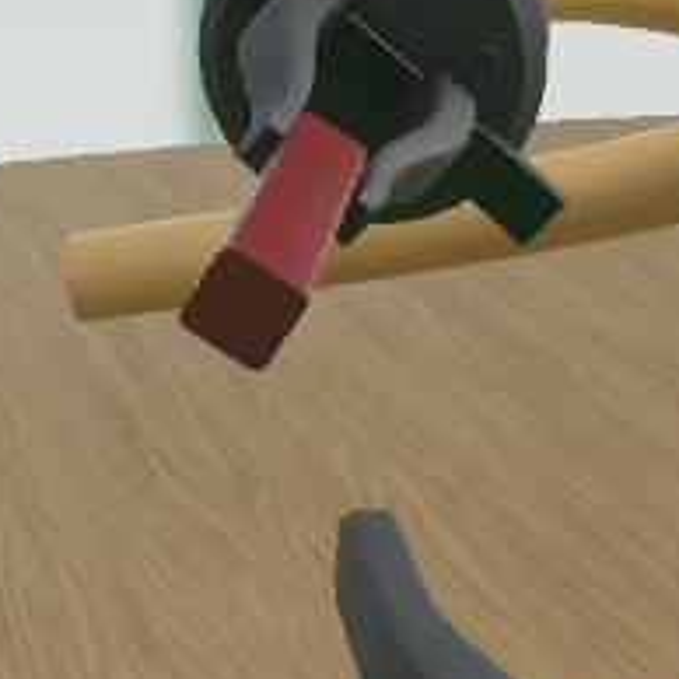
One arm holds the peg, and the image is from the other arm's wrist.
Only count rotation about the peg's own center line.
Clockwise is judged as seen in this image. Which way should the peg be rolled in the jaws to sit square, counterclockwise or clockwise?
Clockwise
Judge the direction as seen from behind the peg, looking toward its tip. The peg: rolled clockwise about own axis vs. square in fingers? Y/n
Yes
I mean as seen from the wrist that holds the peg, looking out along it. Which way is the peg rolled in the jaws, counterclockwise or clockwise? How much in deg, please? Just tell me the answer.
8° clockwise
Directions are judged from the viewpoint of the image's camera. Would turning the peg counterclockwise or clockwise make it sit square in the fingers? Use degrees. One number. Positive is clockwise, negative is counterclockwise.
+8
